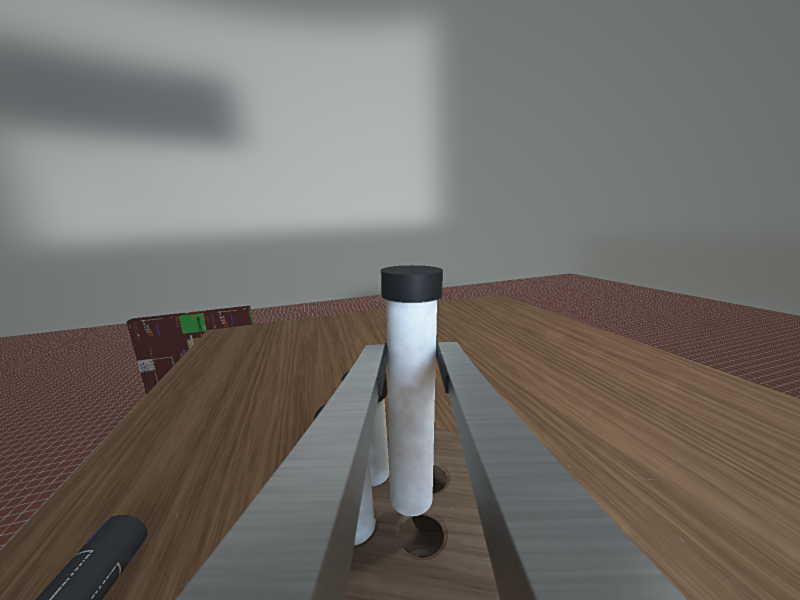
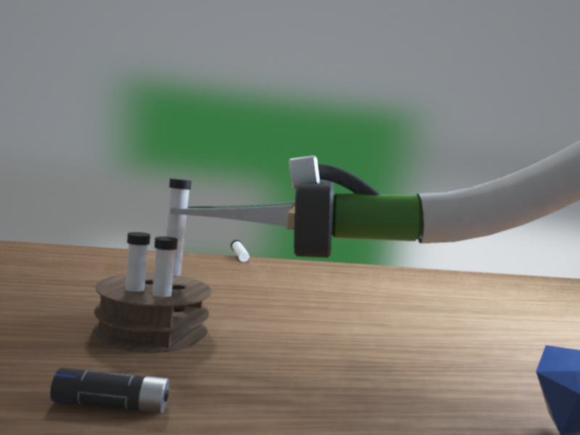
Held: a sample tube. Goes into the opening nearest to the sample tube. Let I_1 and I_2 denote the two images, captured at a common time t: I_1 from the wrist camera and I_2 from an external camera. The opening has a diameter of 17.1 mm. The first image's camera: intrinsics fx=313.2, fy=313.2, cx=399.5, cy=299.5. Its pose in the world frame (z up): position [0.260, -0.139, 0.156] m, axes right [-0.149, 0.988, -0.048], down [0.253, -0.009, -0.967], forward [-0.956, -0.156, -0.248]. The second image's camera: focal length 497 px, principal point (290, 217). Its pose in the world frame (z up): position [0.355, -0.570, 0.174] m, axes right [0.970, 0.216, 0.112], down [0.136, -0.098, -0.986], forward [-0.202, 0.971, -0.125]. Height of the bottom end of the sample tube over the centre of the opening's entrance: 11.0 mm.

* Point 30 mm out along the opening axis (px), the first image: (418, 466)
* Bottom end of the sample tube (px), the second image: (171, 275)
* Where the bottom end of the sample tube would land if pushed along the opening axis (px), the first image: (412, 521)
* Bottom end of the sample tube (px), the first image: (411, 498)
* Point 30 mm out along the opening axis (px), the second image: (179, 255)
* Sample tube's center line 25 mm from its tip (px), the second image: (174, 248)
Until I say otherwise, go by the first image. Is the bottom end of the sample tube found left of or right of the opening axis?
Left
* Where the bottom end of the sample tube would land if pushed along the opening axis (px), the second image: (170, 286)
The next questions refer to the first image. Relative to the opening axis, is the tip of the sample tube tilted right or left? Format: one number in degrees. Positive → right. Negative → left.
-2.4
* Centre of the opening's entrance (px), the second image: (176, 286)
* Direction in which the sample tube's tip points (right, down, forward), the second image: [-0.11, 0.99, 0.08]
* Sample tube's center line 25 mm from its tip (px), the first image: (411, 443)
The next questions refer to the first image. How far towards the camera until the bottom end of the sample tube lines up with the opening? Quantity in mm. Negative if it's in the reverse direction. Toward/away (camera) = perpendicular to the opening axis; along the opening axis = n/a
+4
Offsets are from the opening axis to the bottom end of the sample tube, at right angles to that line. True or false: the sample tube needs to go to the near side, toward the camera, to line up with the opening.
True
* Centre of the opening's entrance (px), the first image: (421, 532)
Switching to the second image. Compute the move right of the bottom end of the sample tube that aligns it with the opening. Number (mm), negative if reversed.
+5
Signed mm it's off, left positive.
5 mm
